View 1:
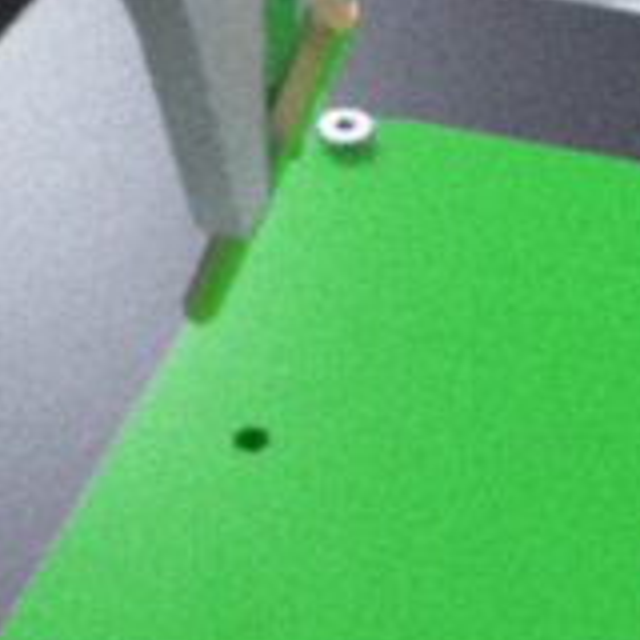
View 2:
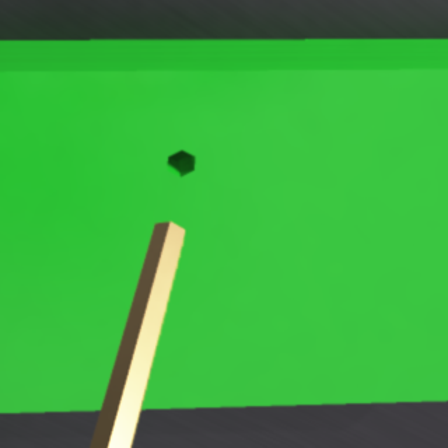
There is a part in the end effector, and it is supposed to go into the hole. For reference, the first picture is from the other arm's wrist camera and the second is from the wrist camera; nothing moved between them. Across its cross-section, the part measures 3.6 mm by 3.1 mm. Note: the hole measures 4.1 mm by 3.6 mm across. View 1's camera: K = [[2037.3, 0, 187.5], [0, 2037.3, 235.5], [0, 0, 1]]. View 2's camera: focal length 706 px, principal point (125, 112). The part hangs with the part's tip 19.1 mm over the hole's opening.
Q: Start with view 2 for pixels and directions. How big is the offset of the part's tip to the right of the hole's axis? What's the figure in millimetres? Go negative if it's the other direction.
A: -2.8
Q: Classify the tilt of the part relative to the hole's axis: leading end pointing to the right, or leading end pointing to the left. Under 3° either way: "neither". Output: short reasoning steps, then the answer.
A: Leading end at (170, 229)
10 mm back along its center line: (146, 317)
If it were straight, that would be at (181, 294)
The difference has a component of 40.5 px to the left
At about 10.92 px/mm, that's 40.5 / 10.92 = 3.7 mm
Its rear end leans asin(3.7 / 10) = 22° that way, so its leading end points to the right
Final answer: Right
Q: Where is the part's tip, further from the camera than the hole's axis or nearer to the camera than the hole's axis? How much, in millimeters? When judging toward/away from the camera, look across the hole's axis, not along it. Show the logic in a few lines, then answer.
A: View 2: leading end at (170, 229), hole at (181, 163)
View 1: leading end at (199, 310), hole at (251, 439)
Let g be the gap along the axis, d the offset away from view 2's camera, and s the offset to the right in view 2
s ≈ -2.8 mm
In view 2 it looks 6.3 mm out along the axis: 0.5 g + 0.86 d + 0.03 s = 6.3
In view 1 it looks 12.2 mm out along the axis: 0.71 g - 0.13 d + 0.69 s = 12.2
Solving: g = 19.2 mm, d = -3.7 mm
Final answer: Nearer, 3.7 mm
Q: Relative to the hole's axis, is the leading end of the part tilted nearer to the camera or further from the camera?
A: Nearer
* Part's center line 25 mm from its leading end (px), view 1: (253, 187)
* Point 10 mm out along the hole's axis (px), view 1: (247, 365)
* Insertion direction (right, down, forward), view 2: [-0.05, -0.43, 0.90]
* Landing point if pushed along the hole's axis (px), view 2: (154, 142)
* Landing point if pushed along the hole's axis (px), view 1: (209, 456)
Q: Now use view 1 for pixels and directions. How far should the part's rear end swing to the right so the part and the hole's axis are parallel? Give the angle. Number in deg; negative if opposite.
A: -12
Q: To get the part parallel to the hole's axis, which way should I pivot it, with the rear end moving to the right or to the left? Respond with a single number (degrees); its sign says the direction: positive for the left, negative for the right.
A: 12
